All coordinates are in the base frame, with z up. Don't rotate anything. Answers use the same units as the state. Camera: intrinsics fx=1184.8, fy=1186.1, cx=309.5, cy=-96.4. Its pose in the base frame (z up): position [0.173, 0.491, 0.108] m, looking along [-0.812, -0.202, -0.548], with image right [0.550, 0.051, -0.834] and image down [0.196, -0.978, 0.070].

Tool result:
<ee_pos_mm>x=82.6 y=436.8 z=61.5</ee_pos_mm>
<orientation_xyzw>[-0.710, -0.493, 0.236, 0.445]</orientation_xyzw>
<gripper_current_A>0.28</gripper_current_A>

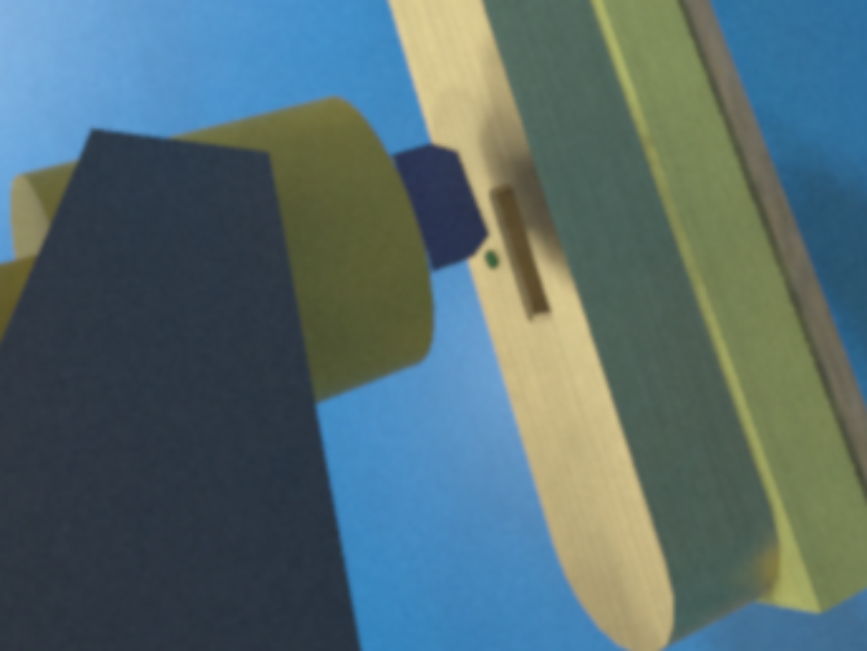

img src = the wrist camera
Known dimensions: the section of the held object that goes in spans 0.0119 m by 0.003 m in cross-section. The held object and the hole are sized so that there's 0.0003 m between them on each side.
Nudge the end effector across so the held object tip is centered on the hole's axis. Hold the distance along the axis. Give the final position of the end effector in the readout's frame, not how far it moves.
x=88.1 y=432.3 z=61.7
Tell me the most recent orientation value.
[-0.710, -0.493, 0.236, 0.445]
